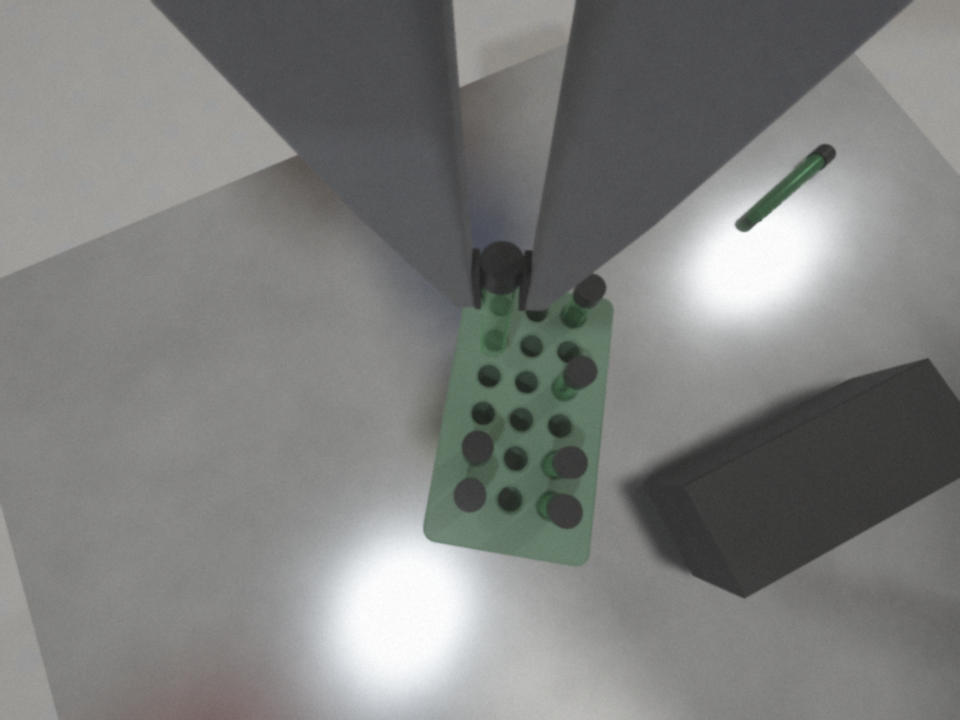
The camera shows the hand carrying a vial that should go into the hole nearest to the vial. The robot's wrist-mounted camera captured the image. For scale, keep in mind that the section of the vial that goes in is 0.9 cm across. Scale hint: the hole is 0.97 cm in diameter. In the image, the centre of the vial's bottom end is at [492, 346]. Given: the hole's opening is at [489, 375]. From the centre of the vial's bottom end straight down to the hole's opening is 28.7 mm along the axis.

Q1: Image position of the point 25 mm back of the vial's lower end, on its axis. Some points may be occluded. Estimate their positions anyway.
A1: [495, 316]
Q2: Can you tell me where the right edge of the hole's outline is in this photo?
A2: [501, 375]
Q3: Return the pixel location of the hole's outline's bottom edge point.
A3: [489, 387]
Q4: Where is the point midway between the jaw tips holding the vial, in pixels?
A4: [500, 298]
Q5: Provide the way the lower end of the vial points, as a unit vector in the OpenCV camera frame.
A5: [-0.02, 0.34, 0.94]
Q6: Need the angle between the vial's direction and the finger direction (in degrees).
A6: 8
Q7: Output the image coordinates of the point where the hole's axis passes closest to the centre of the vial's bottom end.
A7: [492, 358]
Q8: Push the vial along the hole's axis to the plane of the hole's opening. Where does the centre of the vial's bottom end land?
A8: [489, 365]
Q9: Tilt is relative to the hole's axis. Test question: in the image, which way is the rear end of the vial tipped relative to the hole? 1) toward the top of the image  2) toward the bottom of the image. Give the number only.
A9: 1
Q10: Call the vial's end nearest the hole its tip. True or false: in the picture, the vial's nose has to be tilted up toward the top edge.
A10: True
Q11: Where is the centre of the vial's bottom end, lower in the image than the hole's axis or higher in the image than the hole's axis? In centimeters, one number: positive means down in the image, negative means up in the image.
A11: -0.43
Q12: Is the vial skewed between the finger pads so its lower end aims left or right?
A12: left
